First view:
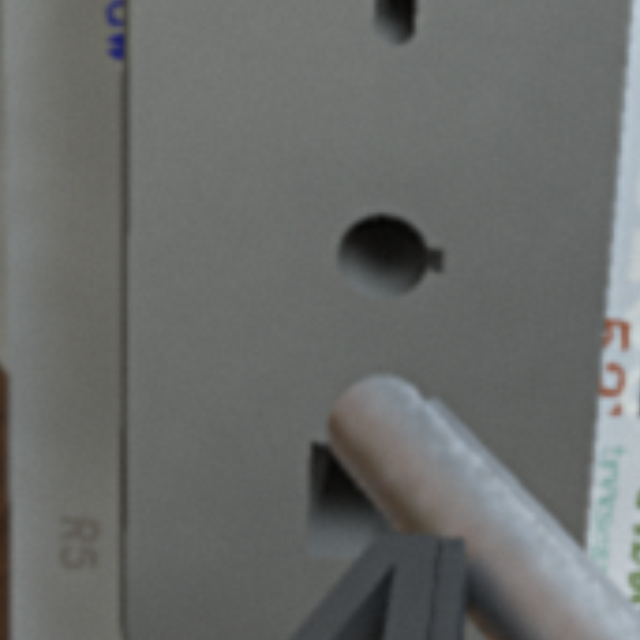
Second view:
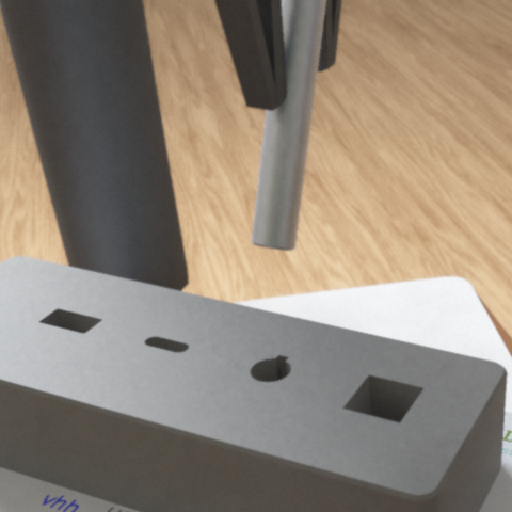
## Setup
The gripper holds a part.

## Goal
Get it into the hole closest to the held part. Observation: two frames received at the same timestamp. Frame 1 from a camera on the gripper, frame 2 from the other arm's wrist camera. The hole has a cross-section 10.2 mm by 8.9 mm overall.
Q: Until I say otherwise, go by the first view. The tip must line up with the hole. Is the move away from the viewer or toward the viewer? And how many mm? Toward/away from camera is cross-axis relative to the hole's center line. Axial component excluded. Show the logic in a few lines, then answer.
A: The first view: tip at [372, 420], hole at [383, 256]
The second view: tip at [273, 247], hole at [270, 370]
Let g be the gap along the axis, d the offset away from the first view's camera, and s the offset to the right in the first view
s ≈ 2.0 mm
In the first view it looks 13.6 mm out along the axis: 0.38 g + 0.92 d - 0.01 s = 13.6
In the second view it looks 23.7 mm out along the axis: 0.83 g - 0.38 d + 0.42 s = 23.7
Solving: g = 28.9 mm, d = 2.9 mm
Answer: 2.9 mm toward
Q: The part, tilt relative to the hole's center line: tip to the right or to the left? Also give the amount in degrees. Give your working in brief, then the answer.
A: Tip at [372, 420]
30 mm back along its center line: [523, 591]
If it were straight, that would be at [336, 605]
The difference has a component of 181.3 px to the right
At about 13.83 px/mm, that's 181.3 / 13.83 = 13.1 mm
Its tail end leans asin(13.1 / 30) = 26° that way, so its tip points to the left
Answer: 26 degrees left
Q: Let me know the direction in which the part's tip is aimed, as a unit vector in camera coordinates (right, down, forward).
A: [-0.44, -0.32, 0.84]
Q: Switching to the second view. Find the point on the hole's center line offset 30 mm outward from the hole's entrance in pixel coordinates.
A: [254, 243]
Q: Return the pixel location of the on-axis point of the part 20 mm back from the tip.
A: [285, 142]
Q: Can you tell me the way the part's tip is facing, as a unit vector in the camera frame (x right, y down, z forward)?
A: [-0.15, 0.96, 0.22]
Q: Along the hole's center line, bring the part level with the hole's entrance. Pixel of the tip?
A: [287, 369]
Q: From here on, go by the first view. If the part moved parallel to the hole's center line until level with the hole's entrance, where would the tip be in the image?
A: [398, 287]
